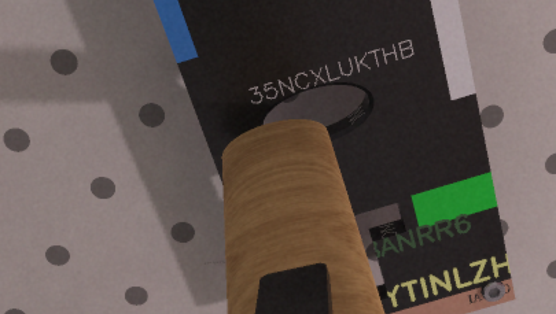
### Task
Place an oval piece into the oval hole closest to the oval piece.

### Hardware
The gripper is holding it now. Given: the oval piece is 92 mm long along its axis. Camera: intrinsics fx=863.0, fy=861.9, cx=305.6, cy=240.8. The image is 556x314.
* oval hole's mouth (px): (316, 115)
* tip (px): (275, 146)
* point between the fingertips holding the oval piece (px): (306, 307)
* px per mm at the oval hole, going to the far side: 4.0
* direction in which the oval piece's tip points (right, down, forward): [-0.10, -0.49, 0.86]
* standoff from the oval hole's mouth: 9.4 mm
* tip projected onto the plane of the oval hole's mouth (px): (272, 130)
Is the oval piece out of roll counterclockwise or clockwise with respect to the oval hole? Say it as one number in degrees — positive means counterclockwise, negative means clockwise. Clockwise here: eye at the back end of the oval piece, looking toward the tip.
-2
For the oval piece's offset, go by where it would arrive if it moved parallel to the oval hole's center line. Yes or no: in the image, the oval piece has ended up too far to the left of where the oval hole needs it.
Yes
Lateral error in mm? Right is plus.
-10.7 mm
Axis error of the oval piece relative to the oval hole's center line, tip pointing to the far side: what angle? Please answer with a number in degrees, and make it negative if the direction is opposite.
0
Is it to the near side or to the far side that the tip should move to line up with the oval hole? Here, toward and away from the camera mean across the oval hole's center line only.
near side
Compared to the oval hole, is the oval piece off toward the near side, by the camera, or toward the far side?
Toward the far side, 0.9 mm.
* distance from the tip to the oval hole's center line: 10.7 mm
